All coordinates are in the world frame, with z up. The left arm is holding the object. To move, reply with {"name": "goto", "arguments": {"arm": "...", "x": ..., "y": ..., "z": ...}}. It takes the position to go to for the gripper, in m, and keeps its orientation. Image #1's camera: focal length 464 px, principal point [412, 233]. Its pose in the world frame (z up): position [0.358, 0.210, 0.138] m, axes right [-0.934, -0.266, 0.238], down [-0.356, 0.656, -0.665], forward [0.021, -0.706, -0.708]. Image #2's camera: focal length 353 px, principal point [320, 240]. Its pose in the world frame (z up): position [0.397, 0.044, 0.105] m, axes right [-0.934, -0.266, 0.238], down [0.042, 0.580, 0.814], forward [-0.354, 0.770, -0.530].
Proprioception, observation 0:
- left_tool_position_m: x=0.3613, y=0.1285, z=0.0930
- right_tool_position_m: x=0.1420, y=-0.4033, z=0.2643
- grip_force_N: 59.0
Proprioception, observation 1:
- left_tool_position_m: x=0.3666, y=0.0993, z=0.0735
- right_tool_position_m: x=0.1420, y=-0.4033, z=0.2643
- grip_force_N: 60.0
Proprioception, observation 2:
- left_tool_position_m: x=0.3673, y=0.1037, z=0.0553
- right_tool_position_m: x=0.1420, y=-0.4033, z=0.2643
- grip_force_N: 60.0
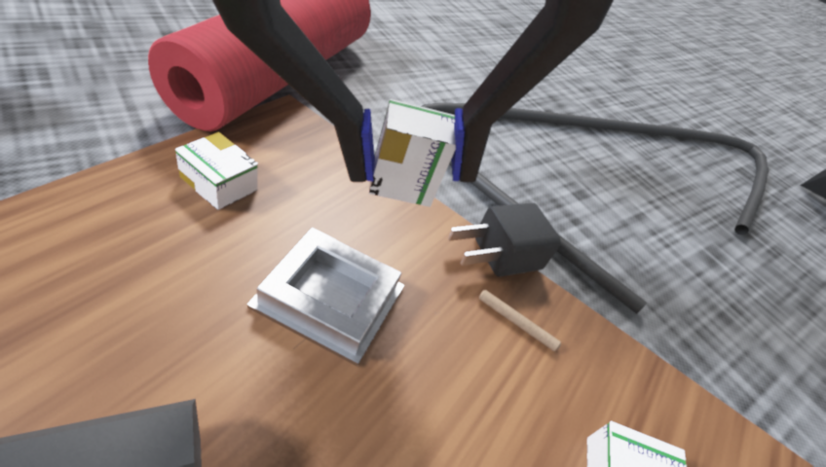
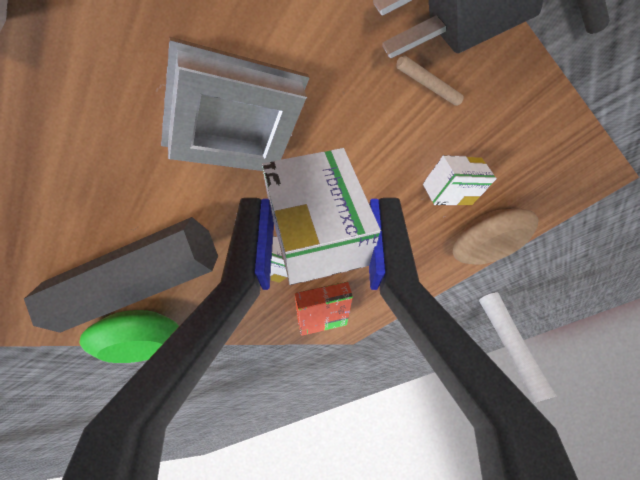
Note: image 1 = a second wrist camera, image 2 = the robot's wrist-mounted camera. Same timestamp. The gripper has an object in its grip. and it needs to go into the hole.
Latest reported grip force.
60.0 N
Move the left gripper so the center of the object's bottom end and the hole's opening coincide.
{"name": "goto", "arguments": {"arm": "left", "x": 0.3782, "y": 0.1193, "z": 0.0193}}
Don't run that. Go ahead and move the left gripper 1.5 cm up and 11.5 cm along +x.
{"name": "goto", "arguments": {"arm": "left", "x": 0.4823, "y": 0.1037, "z": 0.0703}}
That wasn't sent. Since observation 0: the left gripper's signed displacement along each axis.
x=0.0060, y=-0.0248, z=-0.0377
